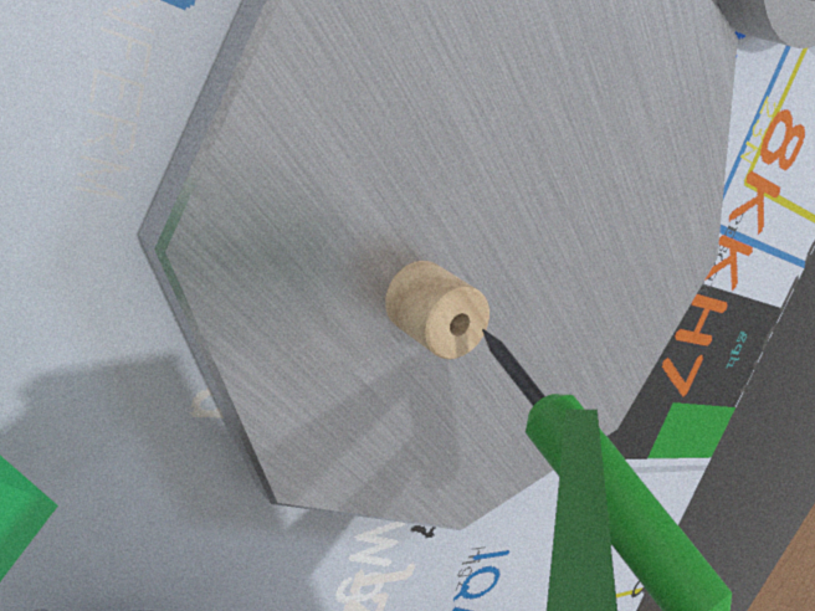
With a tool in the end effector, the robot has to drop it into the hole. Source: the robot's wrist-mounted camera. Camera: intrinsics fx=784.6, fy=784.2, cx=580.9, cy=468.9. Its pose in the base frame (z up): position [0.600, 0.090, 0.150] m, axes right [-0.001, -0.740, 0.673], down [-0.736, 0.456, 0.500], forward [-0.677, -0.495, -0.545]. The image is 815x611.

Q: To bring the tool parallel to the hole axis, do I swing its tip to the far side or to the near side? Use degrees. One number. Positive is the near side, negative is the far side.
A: -18
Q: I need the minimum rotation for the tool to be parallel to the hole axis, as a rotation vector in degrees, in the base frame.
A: [1, 24, 0]
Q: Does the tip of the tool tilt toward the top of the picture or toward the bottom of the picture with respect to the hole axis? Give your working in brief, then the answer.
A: Tip at [482, 329]
50 mm back along its center line: [683, 584]
If it were straight, that would be at [730, 494]
The difference has a component of 107.4 px toward the bottom of the picture
At about 7.58 px/mm, that's 107.4 / 7.58 = 14.2 mm
Its back end leans asin(14.2 / 50) = 16° that way, so its tip points toward the top of the picture
So: Up
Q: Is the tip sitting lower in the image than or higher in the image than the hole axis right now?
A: Higher
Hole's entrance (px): [459, 324]
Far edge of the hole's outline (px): [467, 329]
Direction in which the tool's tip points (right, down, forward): [-0.60, -0.77, 0.24]
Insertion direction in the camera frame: [-0.67, -0.50, 0.55]
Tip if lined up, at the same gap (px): [483, 341]
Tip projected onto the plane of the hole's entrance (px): [458, 313]
